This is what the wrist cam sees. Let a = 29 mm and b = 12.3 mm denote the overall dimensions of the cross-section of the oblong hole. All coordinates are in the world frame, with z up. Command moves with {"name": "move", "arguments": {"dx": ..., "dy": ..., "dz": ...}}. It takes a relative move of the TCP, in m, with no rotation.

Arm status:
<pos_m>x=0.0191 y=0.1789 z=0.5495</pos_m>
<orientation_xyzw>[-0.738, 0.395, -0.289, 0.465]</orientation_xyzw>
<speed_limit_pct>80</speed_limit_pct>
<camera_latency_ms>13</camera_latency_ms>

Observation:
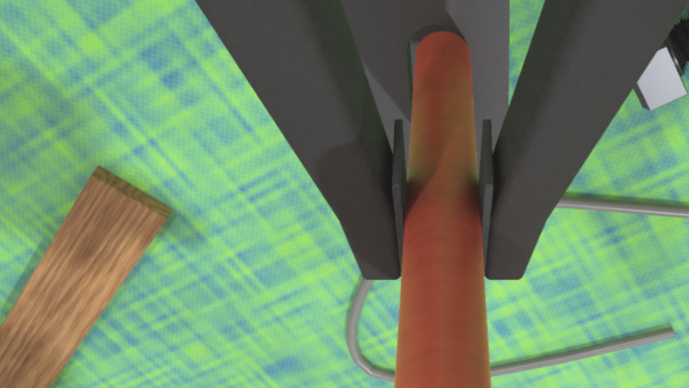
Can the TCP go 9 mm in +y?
{"name": "move", "arguments": {"dx": 0.0000, "dy": 0.0090, "dz": 0.0000}}

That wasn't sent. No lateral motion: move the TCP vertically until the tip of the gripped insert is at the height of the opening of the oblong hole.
{"name": "move", "arguments": {"dx": 0.0000, "dy": 0.0000, "dz": -0.0004}}
